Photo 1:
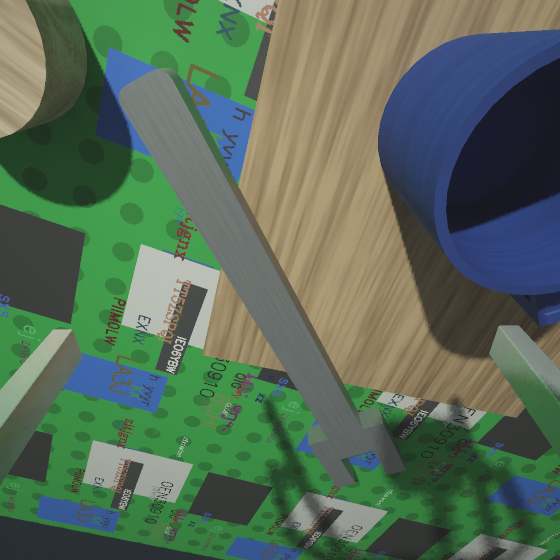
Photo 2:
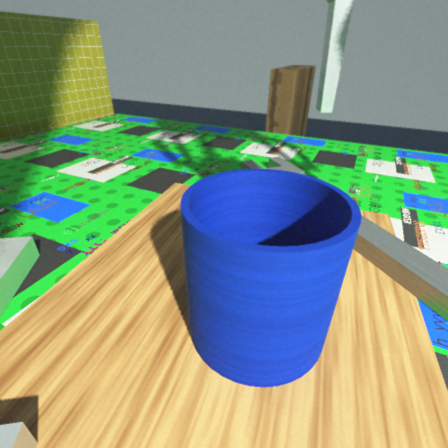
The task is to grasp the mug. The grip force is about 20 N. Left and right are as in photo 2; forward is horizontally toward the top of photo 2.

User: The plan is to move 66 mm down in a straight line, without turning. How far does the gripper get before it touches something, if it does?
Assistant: About 33 mm
